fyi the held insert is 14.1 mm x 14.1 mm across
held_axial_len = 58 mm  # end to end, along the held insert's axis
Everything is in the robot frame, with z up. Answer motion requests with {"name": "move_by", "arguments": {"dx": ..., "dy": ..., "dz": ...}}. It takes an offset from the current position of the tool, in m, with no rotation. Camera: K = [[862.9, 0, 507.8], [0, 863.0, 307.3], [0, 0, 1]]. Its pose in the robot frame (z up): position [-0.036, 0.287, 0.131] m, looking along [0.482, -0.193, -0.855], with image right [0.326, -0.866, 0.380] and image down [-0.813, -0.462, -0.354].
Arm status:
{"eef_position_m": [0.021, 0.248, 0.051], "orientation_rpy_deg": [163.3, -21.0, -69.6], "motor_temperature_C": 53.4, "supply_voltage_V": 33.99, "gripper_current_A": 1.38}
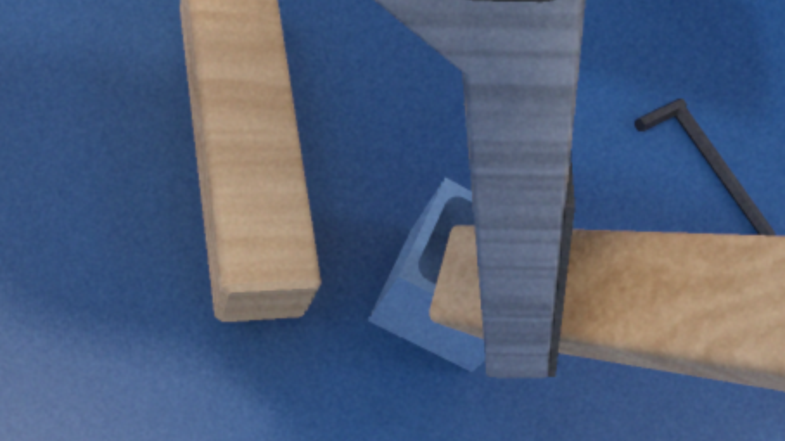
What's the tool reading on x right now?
0.021 m
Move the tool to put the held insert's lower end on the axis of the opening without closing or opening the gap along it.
{"name": "move_by", "arguments": {"dx": 0.008, "dy": 0.000, "dz": 0.000}}
